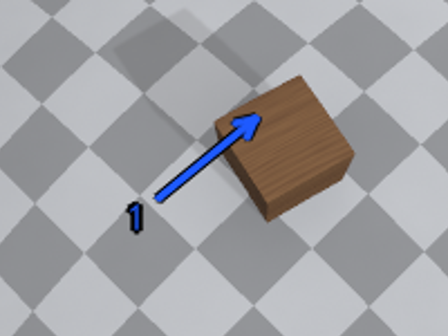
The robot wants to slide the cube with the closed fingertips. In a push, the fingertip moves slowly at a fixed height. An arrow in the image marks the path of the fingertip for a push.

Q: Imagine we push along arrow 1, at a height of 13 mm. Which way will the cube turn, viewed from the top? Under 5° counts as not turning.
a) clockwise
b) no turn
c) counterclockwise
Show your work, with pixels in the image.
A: The push goes from (158, 198) to (255, 118).
In the image, it goes mostly right.
The center of mass is at (282, 151).
The push's line passes above the center of mass.
Pushing right, above the center of mass, turns it clockwise.
Answer: a
